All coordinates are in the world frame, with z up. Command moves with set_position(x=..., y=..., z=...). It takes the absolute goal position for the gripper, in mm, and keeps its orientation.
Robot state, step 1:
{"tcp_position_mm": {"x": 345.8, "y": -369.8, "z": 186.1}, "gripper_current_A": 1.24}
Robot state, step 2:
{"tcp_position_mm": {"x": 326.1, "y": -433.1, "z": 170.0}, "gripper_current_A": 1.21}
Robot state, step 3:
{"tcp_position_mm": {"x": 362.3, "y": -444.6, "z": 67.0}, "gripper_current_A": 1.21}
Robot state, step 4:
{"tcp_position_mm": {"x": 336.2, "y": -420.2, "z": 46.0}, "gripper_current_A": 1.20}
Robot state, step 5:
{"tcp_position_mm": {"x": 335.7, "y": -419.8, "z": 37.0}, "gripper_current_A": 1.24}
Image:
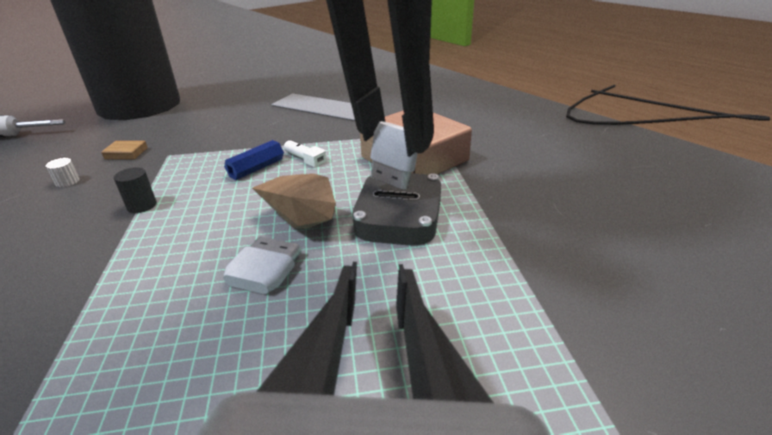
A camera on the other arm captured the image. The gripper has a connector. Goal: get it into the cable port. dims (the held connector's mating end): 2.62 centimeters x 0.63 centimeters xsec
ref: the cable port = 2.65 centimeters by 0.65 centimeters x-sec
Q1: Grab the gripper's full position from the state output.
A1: {"x": 335.7, "y": -419.8, "z": 37.0}
